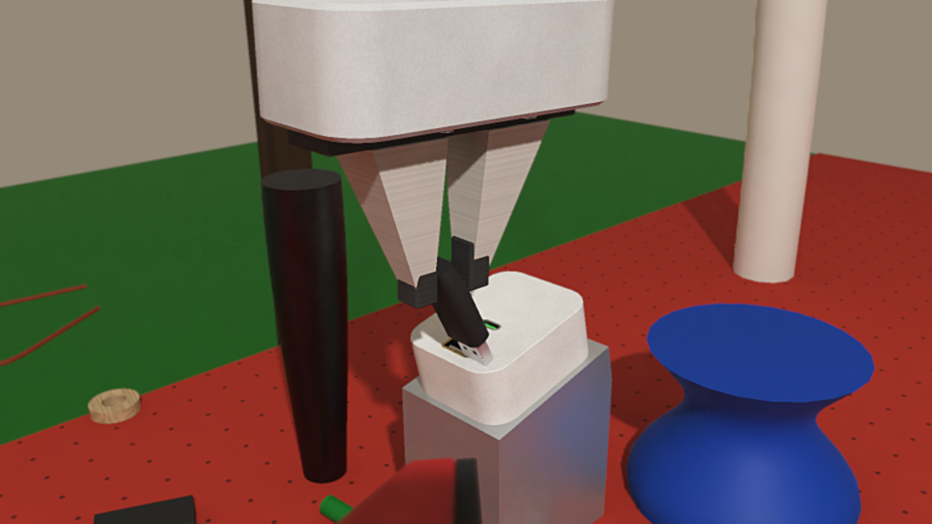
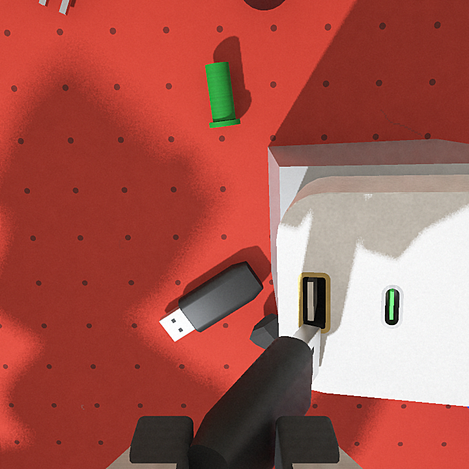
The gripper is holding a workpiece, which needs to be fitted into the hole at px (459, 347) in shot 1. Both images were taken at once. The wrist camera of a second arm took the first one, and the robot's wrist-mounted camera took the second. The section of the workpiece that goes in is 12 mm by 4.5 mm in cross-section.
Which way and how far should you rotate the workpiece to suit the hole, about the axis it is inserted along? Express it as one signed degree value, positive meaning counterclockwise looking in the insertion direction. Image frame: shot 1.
+3°
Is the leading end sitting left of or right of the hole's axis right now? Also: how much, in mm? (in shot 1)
6 mm right
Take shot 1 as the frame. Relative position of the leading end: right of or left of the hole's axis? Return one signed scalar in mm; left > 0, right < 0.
-6
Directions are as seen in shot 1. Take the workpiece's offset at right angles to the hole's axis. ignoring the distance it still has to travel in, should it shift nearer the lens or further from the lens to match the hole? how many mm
further from the lens, 9 mm
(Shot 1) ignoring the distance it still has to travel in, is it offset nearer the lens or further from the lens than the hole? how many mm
nearer the lens, 9 mm
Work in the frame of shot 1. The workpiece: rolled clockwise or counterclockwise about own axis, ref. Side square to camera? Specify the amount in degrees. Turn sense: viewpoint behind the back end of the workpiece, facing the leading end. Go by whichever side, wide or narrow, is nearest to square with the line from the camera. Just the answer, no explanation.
27° counterclockwise
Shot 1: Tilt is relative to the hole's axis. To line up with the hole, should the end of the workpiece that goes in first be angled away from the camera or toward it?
toward
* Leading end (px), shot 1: (479, 356)
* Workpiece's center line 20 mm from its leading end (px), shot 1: (460, 319)
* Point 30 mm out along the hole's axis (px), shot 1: (445, 279)
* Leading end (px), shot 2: (310, 348)
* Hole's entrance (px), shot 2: (314, 303)
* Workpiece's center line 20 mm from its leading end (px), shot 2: (277, 393)
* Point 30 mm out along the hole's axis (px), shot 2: (299, 372)
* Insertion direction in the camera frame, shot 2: [0.24, -0.26, 0.94]
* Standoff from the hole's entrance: 1 mm
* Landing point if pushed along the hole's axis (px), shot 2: (311, 347)
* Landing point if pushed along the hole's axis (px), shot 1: (479, 357)
